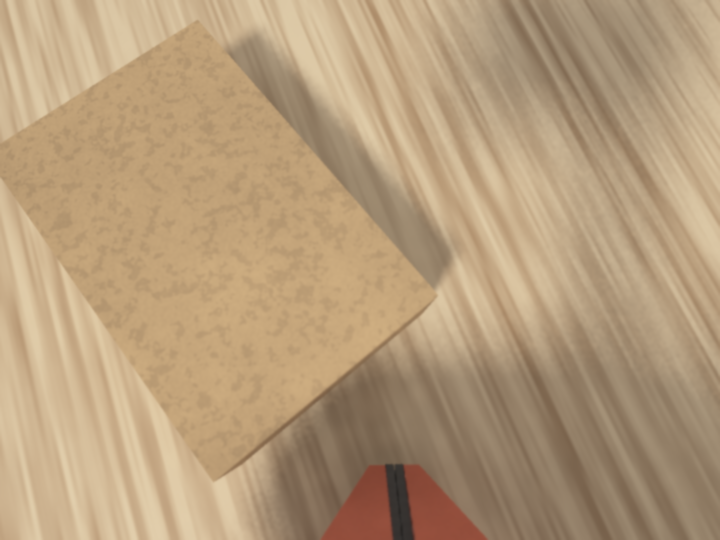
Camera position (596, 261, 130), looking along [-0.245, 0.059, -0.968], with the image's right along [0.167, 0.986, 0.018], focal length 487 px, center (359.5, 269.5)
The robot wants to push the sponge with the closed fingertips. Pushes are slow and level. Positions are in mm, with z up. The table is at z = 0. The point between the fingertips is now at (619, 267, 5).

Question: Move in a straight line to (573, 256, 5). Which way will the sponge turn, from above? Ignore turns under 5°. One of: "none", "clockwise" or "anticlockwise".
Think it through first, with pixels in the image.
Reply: The push goes from (392, 490) to (315, 307).
In the image, it goes mostly up.
The center of mass is at (219, 240). Projected to the push's height, it's at (226, 248).
The push's line passes right of the center of mass.
Pushing up, right of the center of mass, turns it counterclockwise.
Answer: anticlockwise
